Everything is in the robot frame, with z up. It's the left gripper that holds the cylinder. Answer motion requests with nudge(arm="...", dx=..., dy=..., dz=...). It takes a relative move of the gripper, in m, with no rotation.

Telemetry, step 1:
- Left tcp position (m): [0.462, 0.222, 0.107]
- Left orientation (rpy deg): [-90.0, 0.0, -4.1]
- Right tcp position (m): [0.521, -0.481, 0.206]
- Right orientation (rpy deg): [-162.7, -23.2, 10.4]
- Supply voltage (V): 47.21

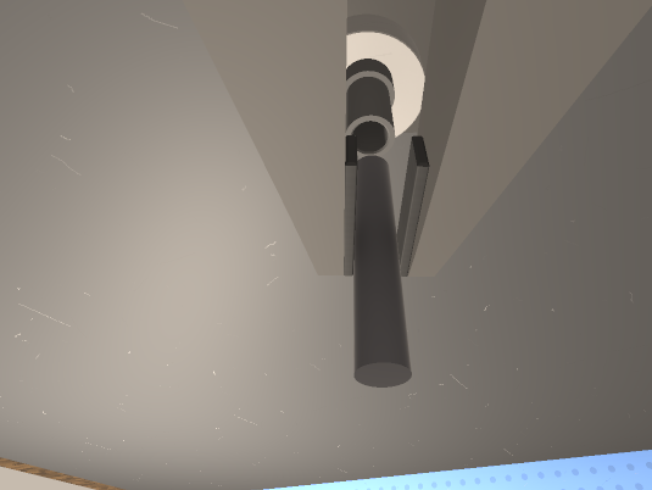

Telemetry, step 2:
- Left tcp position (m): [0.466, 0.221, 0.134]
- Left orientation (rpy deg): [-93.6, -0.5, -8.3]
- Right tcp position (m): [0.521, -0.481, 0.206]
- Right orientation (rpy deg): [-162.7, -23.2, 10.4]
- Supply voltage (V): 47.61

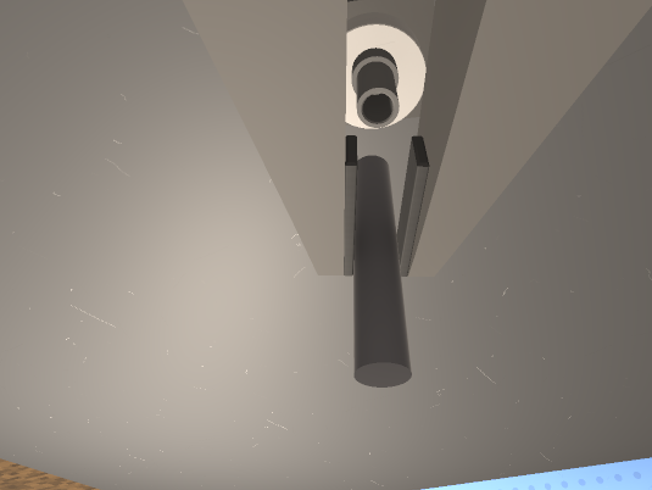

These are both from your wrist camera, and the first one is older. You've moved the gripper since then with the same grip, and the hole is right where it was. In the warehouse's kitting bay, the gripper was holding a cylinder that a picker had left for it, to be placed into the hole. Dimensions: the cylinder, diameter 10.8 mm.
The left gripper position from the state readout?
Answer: [0.466, 0.221, 0.134]
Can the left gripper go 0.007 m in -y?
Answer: nudge(arm="left", dx=0.000, dy=-0.007, dz=0.000)
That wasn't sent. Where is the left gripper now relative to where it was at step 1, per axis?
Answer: [0.004, -0.001, 0.027]
